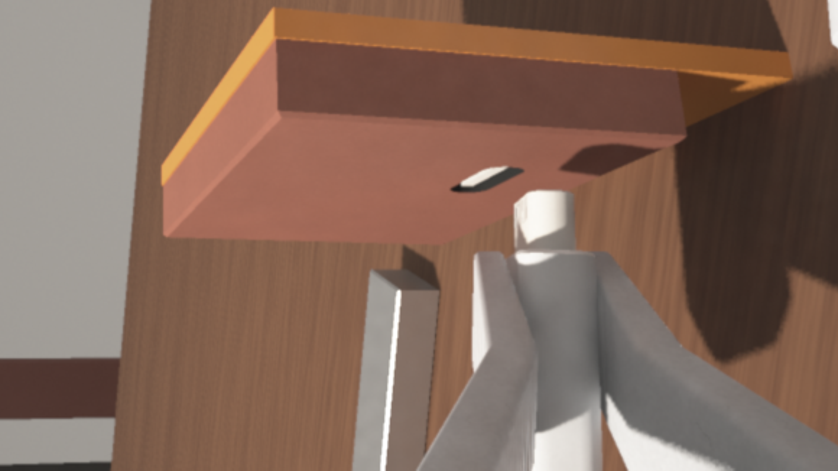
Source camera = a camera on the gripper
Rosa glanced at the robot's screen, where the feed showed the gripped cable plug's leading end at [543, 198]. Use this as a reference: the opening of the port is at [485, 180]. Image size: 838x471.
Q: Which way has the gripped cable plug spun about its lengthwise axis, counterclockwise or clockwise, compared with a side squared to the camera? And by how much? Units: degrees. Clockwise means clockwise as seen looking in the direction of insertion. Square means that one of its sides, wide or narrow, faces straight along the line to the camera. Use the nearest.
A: 10 deg clockwise

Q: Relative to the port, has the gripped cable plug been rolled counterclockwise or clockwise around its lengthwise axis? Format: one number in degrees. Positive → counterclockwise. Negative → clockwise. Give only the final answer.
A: 19

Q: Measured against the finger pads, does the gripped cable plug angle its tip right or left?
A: Right

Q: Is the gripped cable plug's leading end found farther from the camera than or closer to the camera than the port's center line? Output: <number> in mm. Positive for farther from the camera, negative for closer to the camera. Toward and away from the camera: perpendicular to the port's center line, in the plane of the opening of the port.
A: -16.3

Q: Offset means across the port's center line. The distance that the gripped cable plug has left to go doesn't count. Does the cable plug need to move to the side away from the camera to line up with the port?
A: Yes

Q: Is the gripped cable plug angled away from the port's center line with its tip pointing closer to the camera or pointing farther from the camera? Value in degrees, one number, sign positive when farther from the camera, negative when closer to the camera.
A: -4

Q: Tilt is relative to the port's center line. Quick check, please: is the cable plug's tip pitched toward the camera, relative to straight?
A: Yes

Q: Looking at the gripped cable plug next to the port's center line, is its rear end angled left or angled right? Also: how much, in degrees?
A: 5 deg left

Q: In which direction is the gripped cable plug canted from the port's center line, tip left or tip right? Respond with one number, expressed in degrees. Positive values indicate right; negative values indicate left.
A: 5

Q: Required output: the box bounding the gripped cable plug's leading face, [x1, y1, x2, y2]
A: [514, 189, 574, 206]

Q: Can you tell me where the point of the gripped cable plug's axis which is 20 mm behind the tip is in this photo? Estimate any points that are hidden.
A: [545, 337]

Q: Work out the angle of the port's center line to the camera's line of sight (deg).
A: 77

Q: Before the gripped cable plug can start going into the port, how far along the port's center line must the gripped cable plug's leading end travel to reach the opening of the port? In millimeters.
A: 7.1 mm

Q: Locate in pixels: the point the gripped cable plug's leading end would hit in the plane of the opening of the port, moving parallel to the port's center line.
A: [538, 152]

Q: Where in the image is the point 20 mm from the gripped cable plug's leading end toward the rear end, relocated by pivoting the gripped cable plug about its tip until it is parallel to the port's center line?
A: [558, 336]
